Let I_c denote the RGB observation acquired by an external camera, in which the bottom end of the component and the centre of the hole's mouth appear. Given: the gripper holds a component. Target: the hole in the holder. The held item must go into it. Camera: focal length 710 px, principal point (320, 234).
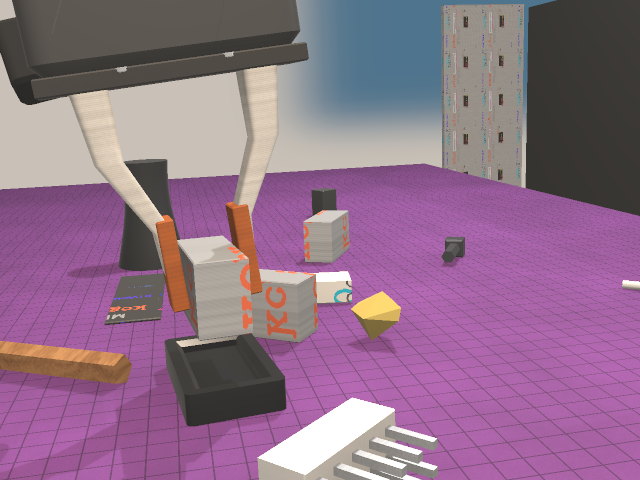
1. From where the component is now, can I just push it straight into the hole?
Yes. It's lined up and straight, so slide it straight in.
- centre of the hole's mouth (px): (220, 357)
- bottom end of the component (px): (214, 319)
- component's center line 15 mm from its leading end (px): (211, 279)
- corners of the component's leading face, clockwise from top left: (181, 307), (227, 301), (253, 333), (199, 341)
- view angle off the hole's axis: 70°
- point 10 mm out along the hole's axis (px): (218, 331)
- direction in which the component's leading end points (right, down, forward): [0.04, 0.98, 0.19]
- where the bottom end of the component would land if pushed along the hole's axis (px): (217, 358)
